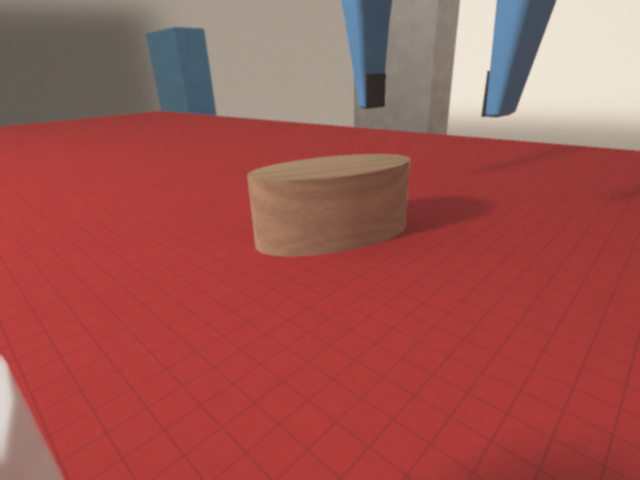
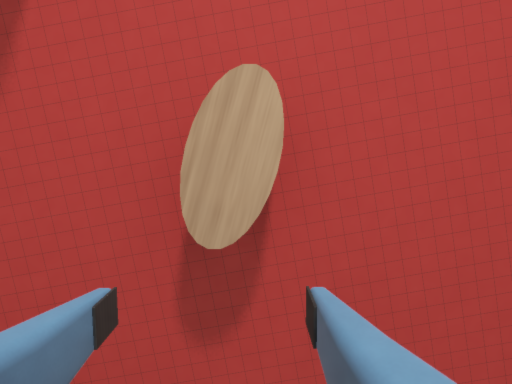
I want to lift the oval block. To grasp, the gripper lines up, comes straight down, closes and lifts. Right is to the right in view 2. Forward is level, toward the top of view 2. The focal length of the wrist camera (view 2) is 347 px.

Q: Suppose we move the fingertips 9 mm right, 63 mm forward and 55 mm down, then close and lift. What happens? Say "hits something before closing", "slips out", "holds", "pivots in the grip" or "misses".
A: holds

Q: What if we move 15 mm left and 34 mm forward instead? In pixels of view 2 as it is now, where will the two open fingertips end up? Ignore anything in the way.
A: [79, 229] and [271, 228]

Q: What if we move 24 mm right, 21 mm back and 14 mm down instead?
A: [180, 335] and [350, 335]

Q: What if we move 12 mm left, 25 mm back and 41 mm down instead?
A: [127, 318] and [273, 317]

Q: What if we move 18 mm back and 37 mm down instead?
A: [146, 309] and [295, 308]

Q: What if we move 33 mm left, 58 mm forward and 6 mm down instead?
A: [42, 171] and [229, 170]

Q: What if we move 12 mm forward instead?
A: [116, 278] and [306, 277]

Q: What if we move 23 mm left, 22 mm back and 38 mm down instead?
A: [105, 315] and [254, 314]
